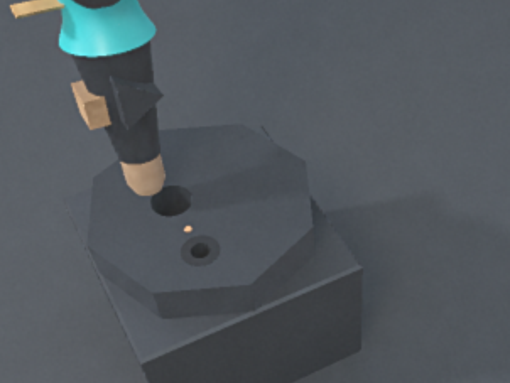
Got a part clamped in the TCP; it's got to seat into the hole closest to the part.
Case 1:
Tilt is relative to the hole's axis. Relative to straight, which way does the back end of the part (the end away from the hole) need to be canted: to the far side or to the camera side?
Camera side
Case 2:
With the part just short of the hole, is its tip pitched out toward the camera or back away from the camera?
Out toward the camera
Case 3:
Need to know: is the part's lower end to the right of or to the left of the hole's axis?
left
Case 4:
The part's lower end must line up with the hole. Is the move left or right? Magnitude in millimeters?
6 mm right
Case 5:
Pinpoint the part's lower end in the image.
[148, 188]
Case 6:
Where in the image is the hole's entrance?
[171, 200]
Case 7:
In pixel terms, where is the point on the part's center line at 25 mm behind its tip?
[128, 111]
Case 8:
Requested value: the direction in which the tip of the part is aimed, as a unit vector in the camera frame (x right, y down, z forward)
[0.04, 0.70, 0.71]
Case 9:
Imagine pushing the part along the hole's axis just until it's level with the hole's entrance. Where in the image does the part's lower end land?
[153, 204]
